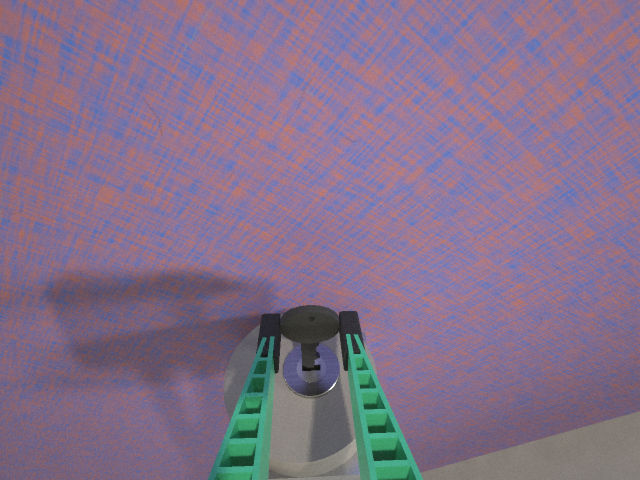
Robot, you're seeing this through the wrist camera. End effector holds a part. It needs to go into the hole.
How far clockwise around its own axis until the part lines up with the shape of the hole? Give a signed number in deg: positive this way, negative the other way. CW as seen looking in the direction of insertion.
0.0
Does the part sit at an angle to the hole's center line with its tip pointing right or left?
left
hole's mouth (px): (311, 367)
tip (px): (311, 365)
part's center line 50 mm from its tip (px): (309, 308)
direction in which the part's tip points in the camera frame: [0.00, 0.68, 0.73]
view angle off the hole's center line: 24.4°
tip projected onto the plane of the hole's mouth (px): (311, 367)
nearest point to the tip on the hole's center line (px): (311, 365)
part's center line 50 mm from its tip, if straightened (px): (304, 310)
